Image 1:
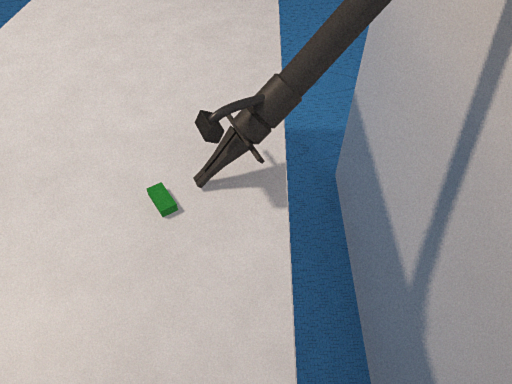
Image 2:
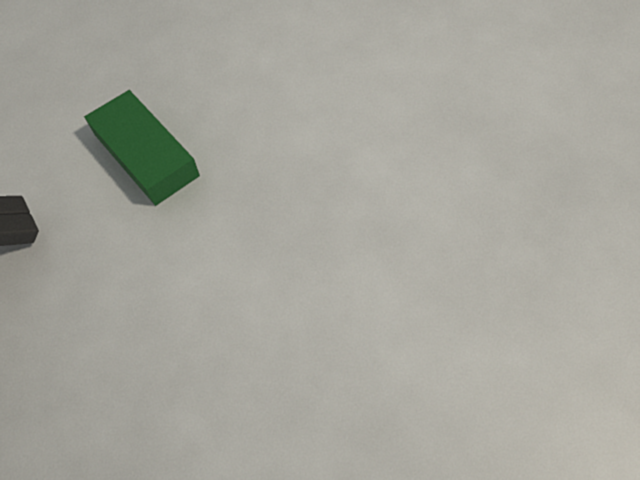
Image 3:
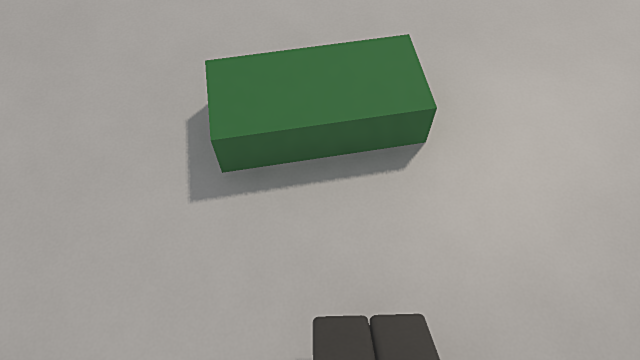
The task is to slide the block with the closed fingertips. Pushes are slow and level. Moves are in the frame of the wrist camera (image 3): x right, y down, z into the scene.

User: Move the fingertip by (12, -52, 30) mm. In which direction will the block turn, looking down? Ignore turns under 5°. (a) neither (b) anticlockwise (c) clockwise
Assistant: b
